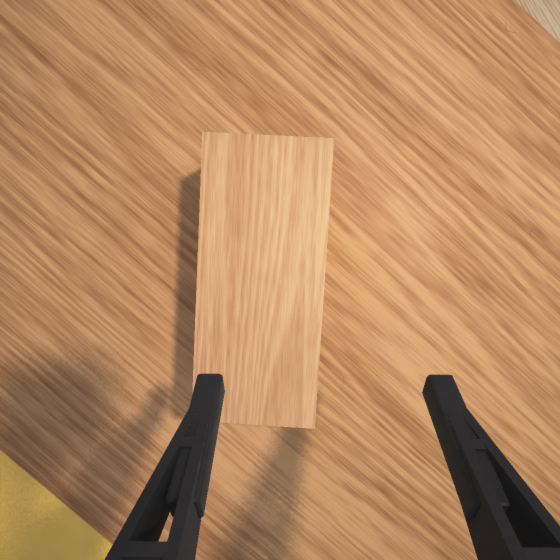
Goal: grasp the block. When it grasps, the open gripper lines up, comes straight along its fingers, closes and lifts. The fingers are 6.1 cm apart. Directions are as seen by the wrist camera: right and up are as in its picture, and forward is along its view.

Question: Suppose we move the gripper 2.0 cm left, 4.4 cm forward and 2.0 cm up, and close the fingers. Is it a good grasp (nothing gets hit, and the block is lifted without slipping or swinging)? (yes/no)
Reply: yes
